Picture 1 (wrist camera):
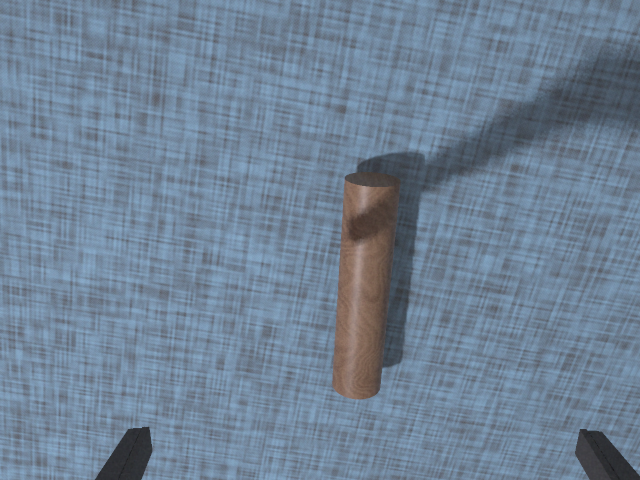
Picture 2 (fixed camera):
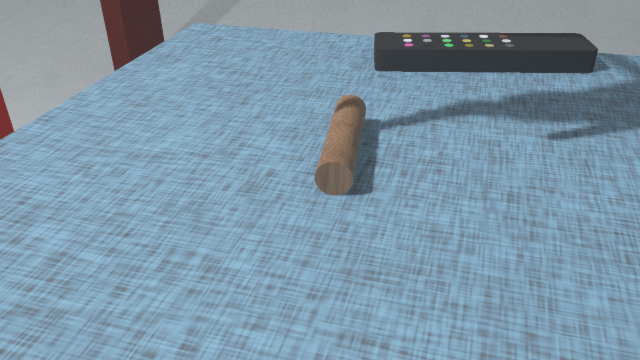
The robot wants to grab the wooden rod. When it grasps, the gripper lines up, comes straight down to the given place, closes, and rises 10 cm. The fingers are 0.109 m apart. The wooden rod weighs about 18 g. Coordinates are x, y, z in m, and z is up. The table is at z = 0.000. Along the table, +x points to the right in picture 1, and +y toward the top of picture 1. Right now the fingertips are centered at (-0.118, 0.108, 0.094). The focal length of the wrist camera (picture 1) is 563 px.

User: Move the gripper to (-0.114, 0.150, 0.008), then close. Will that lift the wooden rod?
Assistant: Yes.

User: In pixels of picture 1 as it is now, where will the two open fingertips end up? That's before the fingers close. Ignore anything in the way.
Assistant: (217, 187) and (511, 187)

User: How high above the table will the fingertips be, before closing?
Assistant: 0.008 m

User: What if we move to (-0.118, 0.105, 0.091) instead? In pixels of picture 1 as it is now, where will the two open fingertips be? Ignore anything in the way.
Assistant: (156, 439) and (569, 441)

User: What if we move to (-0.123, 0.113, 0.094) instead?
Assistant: (132, 422) and (562, 424)

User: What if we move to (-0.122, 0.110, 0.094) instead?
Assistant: (135, 433) and (561, 435)

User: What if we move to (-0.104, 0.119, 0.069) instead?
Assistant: (222, 349) and (598, 351)

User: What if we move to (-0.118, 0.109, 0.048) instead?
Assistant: (191, 340) and (519, 341)
